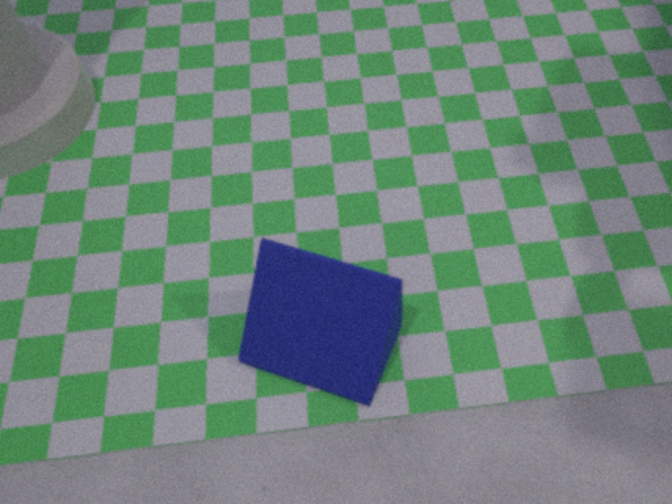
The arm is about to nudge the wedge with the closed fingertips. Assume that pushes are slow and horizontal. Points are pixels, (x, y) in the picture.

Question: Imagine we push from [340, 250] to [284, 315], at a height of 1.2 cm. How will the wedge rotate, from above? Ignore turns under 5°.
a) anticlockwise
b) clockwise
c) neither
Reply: a
